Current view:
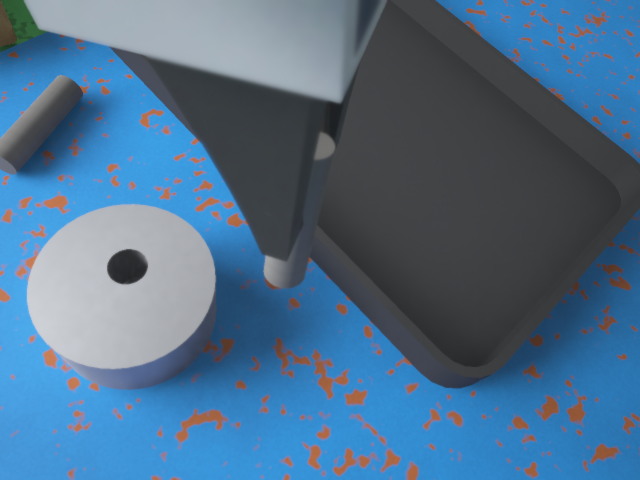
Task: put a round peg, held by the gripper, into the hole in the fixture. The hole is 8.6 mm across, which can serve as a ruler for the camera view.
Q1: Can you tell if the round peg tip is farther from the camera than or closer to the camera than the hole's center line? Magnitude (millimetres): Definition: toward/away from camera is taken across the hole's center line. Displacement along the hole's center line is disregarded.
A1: 11.2 mm closer
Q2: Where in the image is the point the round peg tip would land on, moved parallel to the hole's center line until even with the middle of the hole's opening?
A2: [277, 298]
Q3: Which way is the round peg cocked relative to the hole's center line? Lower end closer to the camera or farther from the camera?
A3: closer
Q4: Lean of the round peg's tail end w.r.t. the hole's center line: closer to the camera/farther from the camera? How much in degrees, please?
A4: 15° farther
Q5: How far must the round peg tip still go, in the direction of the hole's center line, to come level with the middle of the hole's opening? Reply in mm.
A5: 14.6 mm
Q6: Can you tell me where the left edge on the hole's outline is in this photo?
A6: [106, 268]
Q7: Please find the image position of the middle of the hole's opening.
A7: [127, 266]
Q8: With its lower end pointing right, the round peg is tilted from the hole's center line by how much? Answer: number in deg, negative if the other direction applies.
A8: -3
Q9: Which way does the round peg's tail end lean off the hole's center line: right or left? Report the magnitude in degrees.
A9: 3° right
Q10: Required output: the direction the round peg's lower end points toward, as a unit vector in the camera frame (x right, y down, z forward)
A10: [-0.17, 0.69, 0.71]
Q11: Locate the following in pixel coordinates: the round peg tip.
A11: [284, 271]
